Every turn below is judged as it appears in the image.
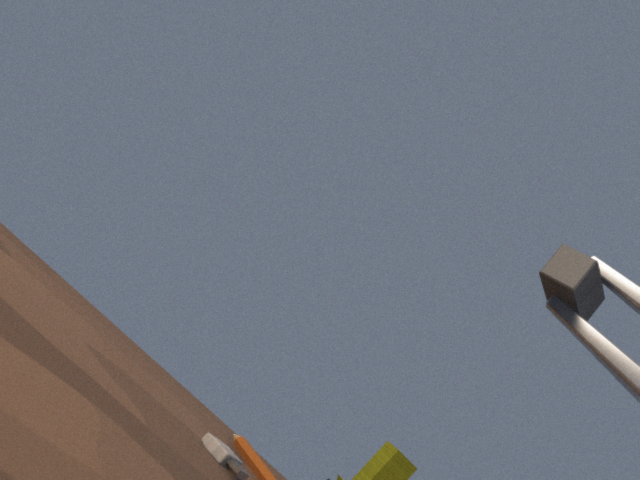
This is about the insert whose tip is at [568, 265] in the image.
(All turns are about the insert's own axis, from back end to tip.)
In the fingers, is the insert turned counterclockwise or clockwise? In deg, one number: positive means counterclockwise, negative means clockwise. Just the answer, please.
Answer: 7
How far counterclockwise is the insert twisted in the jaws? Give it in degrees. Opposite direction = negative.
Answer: 7
